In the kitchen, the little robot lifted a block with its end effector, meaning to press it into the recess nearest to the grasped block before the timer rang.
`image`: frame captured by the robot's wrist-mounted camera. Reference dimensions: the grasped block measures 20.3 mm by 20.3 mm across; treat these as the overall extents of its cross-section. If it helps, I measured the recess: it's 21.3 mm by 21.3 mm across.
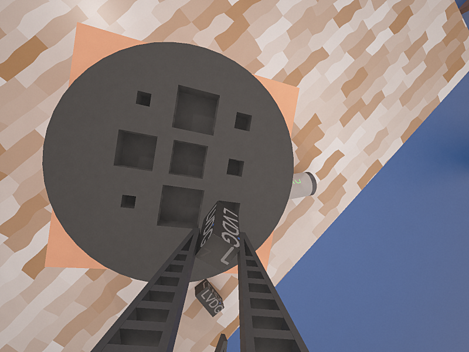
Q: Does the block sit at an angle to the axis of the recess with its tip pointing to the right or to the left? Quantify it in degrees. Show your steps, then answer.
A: Tip at (221, 216)
30 mm back along its center line: (218, 239)
If it were straight, that would be at (228, 228)
The difference has a component of 9.4 px to the left
At about 1.47 px/mm, that's 9.4 / 1.47 = 6.4 mm
Its back end leans asin(6.4 / 30) = 12° that way, so its tip points to the right
So: 12 deg right
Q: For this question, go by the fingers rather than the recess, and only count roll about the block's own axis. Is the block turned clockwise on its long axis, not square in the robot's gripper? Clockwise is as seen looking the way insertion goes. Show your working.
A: Across its tip, its midline runs from (210, 210) to (231, 222)
Square in the fingers, that would run from (208, 215) to (233, 217)
So it's rolled about 29° clockwise
So: yes
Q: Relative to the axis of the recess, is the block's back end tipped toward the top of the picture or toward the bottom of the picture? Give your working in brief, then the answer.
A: Tip at (221, 216)
30 mm back along its center line: (218, 239)
If it were straight, that would be at (228, 228)
The difference has a component of 10.6 px toward the bottom of the picture
At about 1.45 px/mm, that's 10.6 / 1.45 = 7.3 mm
Its back end leans asin(7.3 / 30) = 14° that way, so its tip points toward the top of the picture
So: down
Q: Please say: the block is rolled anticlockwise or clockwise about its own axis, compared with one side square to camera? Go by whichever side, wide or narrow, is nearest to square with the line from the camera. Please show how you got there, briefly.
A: Across its tip, its midline runs from (210, 210) to (231, 222)
Square to the camera, that would run from (208, 215) to (233, 217)
So it's rolled about 29° clockwise
So: clockwise
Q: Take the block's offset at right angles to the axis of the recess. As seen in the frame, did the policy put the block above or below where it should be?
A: Above
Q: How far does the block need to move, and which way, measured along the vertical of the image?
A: 3.9 mm toward the bottom
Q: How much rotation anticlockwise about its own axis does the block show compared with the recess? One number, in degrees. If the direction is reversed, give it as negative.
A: -24
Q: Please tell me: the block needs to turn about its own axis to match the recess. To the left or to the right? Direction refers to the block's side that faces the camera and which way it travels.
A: left
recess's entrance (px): (227, 212)
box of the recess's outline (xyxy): [214, 200, 240, 224]
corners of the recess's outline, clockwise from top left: (218, 200), (240, 203), (236, 224), (214, 222)
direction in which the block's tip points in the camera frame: [-0.01, -0.32, 0.95]
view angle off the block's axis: 31 deg
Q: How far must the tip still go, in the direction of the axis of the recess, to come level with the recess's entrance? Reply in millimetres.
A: Unclear at this size: about 11 to 31 mm. A closer look would help.
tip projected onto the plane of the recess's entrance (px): (216, 209)
